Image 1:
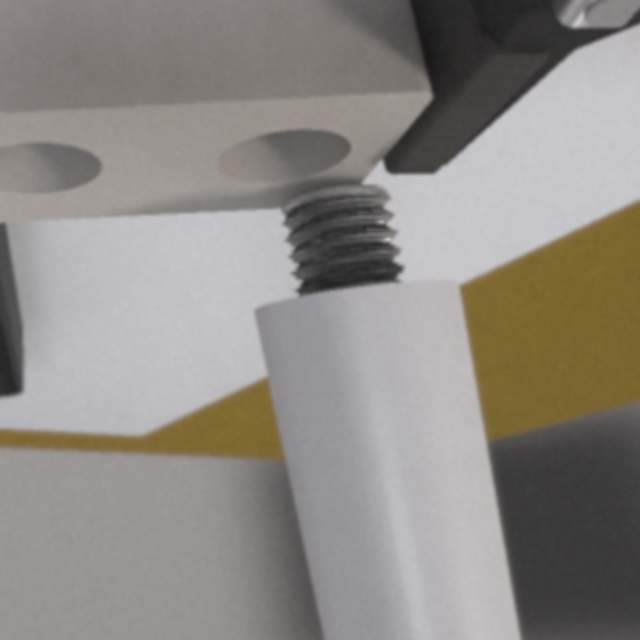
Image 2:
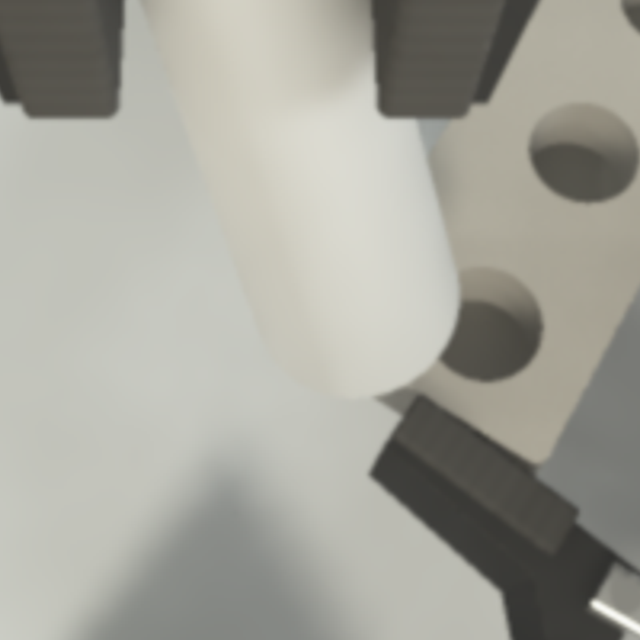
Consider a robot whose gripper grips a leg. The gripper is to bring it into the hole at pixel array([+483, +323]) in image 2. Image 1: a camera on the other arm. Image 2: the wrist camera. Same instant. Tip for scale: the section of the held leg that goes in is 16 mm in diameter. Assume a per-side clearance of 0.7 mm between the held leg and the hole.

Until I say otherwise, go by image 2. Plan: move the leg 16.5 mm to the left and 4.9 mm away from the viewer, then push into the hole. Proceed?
Not yet. That move goes the wrong way. Swing the leg's rear end 7 degrees to the right, pivoting on its tip. Shift the leg 16.5 mm to the right and 4.9 mm away from the viewer. Then push it straight in.
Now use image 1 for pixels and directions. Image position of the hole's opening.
(282, 157)
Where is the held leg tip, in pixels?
(333, 198)
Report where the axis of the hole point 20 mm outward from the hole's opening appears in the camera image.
(305, 307)
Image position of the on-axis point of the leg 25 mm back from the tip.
(366, 370)
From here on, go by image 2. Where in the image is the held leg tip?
(366, 330)
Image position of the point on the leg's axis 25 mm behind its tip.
(347, 268)
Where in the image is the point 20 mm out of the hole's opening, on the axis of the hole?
(498, 275)
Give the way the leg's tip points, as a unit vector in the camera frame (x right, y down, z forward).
[0.11, 0.48, 0.87]
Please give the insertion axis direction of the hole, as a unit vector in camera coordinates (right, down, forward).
[-0.01, 0.48, 0.88]
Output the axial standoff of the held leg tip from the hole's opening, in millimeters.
1.0
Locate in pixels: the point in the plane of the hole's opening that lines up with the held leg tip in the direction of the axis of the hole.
(366, 332)
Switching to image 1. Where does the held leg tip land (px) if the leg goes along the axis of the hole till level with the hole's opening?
(331, 191)
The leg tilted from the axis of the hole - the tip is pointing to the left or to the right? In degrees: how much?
1 degree left
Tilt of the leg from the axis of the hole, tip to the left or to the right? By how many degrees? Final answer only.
1 degree left
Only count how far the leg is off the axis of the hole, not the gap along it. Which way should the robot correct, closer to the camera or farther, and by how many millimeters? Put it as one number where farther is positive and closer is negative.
-16.3 mm
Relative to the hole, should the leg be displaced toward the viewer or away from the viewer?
Toward the viewer
